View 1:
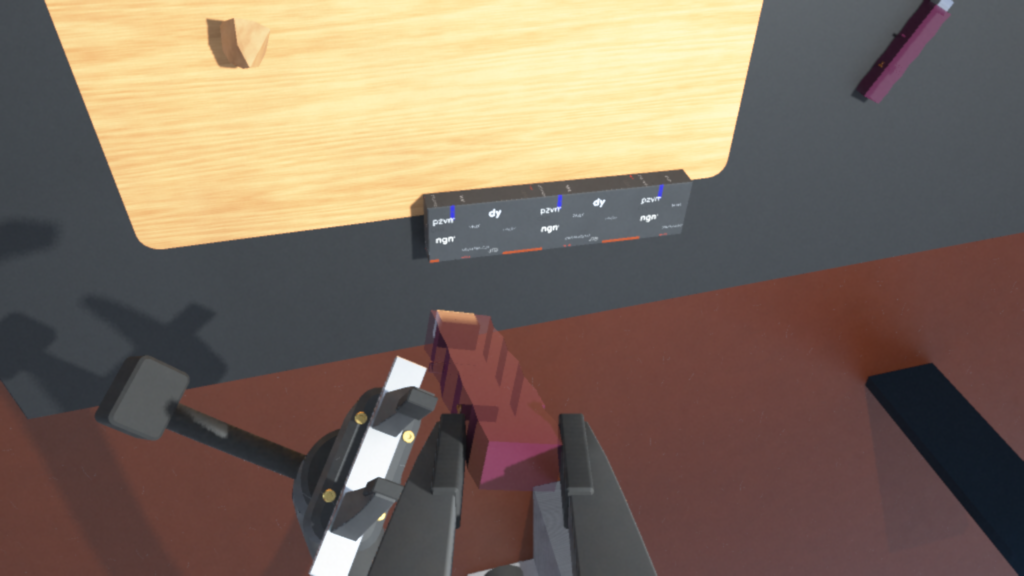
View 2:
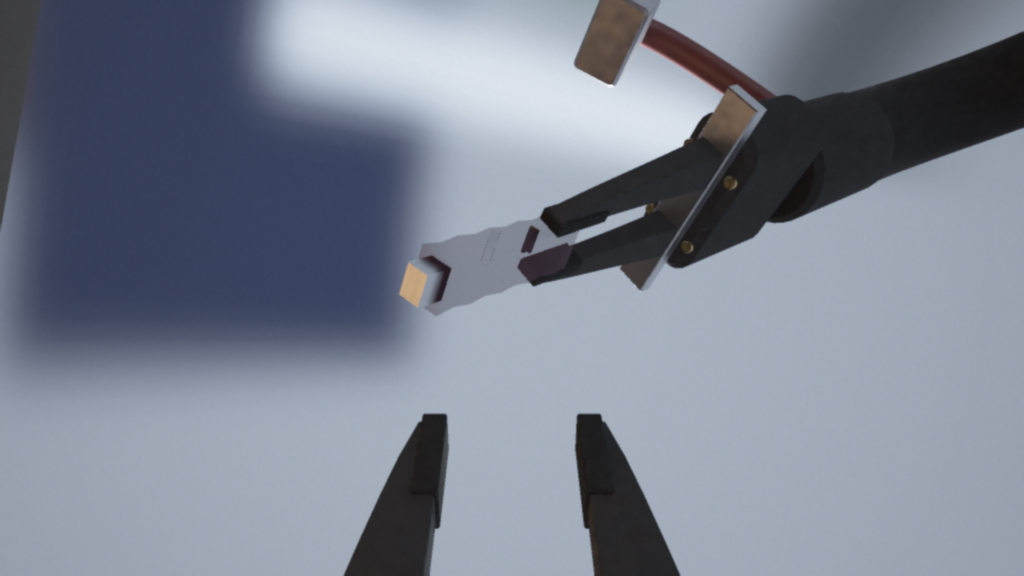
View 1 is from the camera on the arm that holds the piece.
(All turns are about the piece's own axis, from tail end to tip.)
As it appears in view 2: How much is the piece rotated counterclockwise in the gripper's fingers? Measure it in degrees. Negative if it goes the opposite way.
+12
